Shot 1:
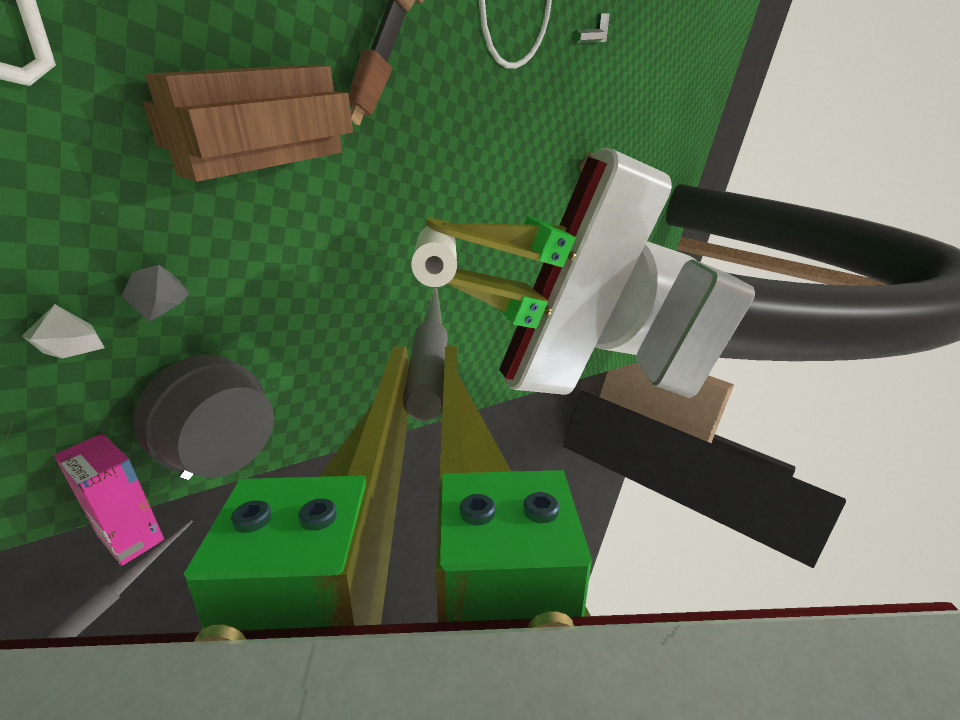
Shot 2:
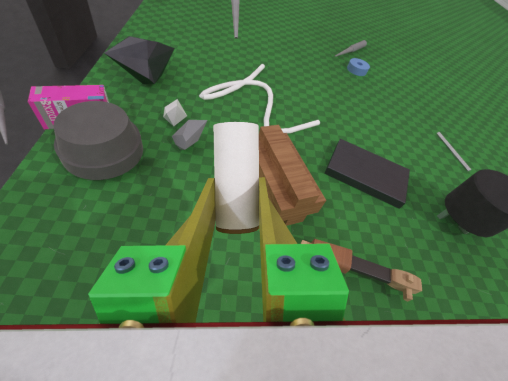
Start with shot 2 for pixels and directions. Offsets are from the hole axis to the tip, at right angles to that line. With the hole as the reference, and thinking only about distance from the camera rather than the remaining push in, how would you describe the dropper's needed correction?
Further from the camera
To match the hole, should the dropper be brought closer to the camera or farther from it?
Farther
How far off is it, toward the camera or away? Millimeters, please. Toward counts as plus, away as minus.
+1.3 mm
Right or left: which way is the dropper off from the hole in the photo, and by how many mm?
Right, 0.7 mm
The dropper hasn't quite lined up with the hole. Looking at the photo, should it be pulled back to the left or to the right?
It should be pulled back to the left.
